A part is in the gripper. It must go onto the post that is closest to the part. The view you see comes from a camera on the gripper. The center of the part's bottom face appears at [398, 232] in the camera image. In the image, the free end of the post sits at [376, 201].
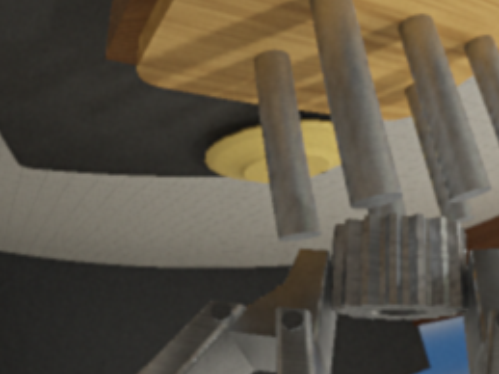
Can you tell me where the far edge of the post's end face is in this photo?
[378, 206]
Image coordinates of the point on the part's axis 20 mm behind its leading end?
[398, 308]
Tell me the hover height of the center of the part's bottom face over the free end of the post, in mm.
9 mm
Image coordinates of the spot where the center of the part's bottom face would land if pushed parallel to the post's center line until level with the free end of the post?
[390, 200]
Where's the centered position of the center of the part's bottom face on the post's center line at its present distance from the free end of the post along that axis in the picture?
[385, 234]
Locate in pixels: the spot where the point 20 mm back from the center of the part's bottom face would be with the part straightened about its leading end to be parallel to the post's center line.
[419, 306]
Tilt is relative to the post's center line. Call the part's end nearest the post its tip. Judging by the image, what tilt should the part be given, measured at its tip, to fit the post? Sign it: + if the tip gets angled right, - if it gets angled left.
-14°
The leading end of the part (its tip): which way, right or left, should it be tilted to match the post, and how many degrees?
Left, 14°
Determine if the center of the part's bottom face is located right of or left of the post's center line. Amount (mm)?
Right, 3 mm
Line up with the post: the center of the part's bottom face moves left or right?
Left
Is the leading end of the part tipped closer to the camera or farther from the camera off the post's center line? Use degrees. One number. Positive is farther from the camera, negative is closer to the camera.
+9
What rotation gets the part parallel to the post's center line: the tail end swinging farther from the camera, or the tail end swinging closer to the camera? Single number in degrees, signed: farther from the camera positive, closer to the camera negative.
+9
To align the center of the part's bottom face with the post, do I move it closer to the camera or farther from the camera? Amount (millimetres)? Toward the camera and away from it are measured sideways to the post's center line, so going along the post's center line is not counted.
Can't tell exactly from this view: probably between 9 mm closer and 1 mm farther. A closer look or another angle would help.
